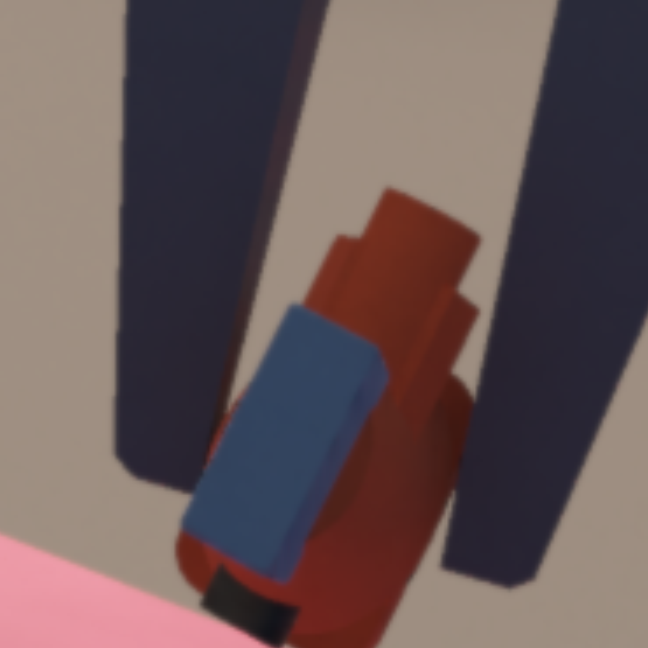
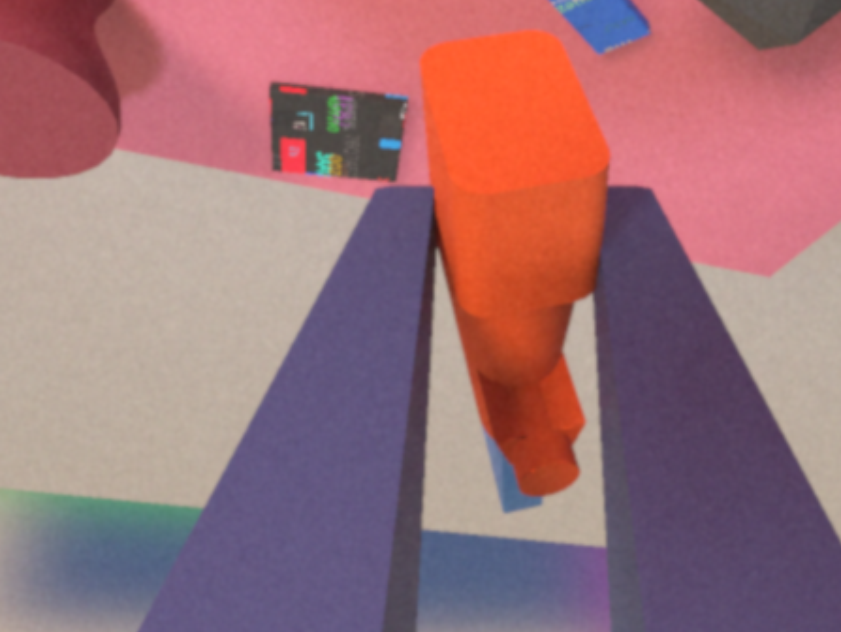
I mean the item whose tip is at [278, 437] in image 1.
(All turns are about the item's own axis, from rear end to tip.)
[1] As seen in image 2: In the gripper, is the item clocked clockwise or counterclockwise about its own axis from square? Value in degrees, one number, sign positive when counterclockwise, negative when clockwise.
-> +13

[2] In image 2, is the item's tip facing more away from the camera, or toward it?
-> Away

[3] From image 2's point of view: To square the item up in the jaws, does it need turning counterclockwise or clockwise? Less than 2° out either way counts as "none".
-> Clockwise

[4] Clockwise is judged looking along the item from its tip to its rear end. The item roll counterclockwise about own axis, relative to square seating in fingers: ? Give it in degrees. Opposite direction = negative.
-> -13
